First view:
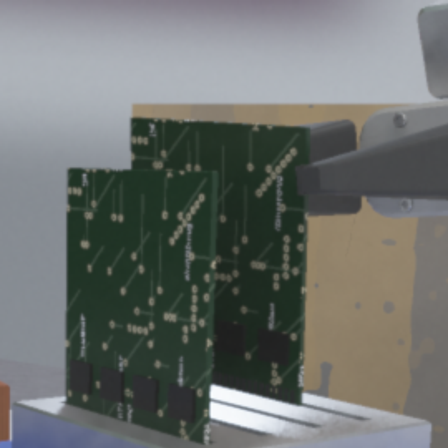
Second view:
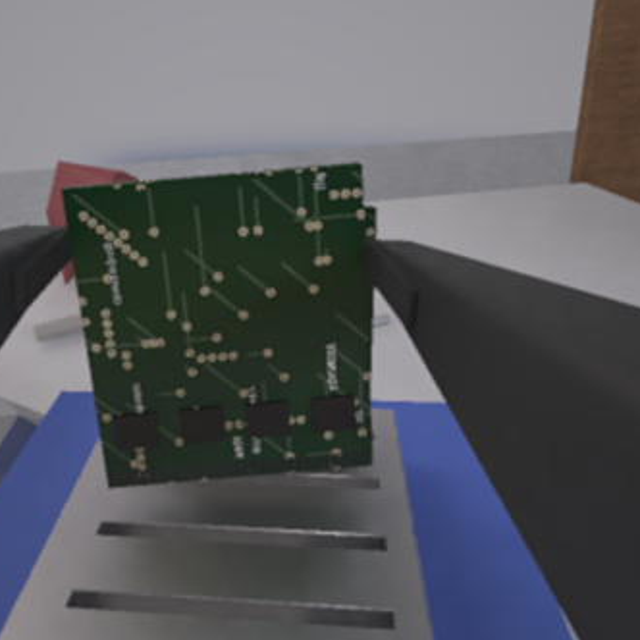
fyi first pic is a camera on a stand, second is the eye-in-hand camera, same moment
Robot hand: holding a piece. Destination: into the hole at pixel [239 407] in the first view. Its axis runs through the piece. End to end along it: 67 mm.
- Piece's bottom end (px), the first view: [213, 385]
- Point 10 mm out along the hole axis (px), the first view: [241, 370]
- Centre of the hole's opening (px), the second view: [239, 535]
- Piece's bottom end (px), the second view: [240, 475]
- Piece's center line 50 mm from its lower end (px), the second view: [219, 257]
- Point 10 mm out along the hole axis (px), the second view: [237, 496]
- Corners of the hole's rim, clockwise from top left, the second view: [102, 521], [385, 536], [386, 550], [97, 534]
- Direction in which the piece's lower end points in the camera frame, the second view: [0.08, 0.96, 0.26]
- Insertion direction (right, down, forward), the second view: [0.03, 0.94, 0.34]
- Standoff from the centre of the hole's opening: 7 mm
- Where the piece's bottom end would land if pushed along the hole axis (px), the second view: [242, 500]
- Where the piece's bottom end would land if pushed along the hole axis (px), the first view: [212, 411]

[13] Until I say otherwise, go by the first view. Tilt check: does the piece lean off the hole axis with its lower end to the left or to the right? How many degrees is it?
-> Right, 1 deg

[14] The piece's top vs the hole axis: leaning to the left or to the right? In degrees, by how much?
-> Left, 1 deg

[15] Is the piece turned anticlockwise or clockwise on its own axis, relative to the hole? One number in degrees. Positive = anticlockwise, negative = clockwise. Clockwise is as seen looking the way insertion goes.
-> 8

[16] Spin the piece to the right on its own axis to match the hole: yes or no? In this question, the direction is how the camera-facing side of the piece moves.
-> No

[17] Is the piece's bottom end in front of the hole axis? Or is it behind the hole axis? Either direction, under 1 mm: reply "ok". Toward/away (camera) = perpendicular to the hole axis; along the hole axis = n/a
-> In front

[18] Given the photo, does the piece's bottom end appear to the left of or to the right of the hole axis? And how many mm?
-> Left, 7 mm

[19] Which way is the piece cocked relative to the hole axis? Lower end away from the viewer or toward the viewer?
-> Away

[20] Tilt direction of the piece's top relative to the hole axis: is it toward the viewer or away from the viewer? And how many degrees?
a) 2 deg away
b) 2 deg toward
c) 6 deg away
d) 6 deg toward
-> d
